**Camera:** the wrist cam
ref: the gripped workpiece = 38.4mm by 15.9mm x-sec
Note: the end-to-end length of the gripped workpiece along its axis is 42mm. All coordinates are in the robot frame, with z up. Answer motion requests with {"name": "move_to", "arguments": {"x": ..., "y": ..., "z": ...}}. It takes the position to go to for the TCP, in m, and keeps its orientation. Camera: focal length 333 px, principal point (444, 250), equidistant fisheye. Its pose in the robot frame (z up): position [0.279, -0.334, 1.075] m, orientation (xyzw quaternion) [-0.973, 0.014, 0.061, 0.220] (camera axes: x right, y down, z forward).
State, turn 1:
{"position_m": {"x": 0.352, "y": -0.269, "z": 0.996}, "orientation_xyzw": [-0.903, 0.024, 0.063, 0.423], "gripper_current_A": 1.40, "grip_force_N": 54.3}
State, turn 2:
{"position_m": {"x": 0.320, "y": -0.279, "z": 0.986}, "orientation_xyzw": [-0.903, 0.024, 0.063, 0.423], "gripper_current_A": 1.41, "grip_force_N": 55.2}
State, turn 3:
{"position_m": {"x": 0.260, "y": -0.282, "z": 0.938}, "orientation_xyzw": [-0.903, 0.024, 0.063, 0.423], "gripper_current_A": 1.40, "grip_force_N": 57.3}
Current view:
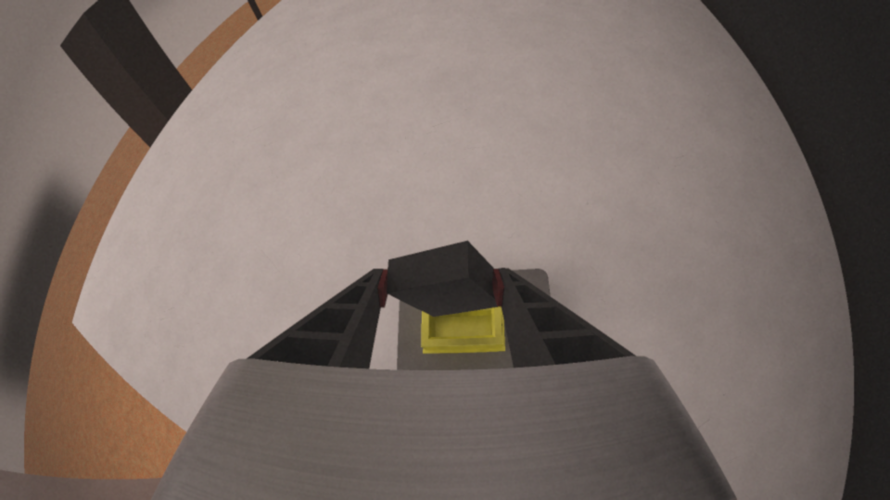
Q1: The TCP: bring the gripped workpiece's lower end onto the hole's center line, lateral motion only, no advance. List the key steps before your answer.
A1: Now at {"x": 0.260, "y": -0.282, "z": 0.938}
Move by {"x": -0.007, "y": -0.002, "z": 0.000}
x: 0.260 - 0.007 = 0.253
y: -0.282 - 0.002 = -0.284
z: 0.938 + 0.000 = 0.938
=> {"name": "move_to", "arguments": {"x": 0.253, "y": -0.284, "z": 0.938}}

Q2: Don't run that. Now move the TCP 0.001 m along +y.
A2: {"name": "move_to", "arguments": {"x": 0.260, "y": -0.281, "z": 0.938}}
